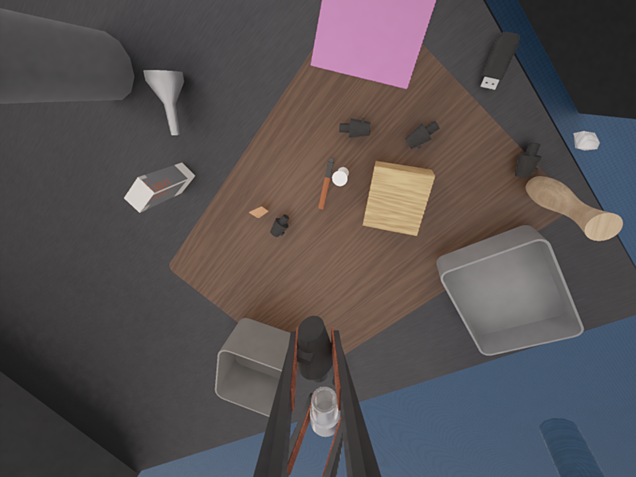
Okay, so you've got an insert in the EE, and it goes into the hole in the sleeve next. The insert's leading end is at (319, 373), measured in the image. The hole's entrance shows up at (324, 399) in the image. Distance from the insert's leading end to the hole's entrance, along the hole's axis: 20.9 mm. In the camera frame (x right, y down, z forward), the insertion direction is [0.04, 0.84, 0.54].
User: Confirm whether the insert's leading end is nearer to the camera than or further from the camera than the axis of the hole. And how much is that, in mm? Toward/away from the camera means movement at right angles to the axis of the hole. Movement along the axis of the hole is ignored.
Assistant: further, 2.4 mm
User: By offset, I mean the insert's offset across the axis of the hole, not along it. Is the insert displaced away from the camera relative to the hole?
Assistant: Yes
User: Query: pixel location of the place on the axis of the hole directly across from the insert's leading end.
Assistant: (323, 377)
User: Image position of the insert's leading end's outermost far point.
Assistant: (318, 364)
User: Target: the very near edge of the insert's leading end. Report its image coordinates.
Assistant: (319, 382)
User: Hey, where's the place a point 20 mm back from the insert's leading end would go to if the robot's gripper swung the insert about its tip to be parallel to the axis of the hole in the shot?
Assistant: (317, 348)
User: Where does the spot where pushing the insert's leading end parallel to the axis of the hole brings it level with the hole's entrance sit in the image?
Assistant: (320, 394)
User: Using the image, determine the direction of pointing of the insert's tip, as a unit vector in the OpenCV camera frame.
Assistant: [0.10, 0.84, 0.54]
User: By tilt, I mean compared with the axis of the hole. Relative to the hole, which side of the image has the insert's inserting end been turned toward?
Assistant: Right
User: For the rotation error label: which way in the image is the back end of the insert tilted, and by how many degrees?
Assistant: Left, 4°
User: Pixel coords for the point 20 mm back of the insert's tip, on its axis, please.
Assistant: (314, 348)
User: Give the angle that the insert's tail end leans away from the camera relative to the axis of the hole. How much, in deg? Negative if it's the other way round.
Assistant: 0
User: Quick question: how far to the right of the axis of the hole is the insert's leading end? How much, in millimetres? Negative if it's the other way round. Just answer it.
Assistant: -2.1
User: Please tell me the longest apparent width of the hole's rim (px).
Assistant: 20 px
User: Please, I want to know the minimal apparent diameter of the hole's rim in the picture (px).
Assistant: 19 px
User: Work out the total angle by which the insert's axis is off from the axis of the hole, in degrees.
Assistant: 4°
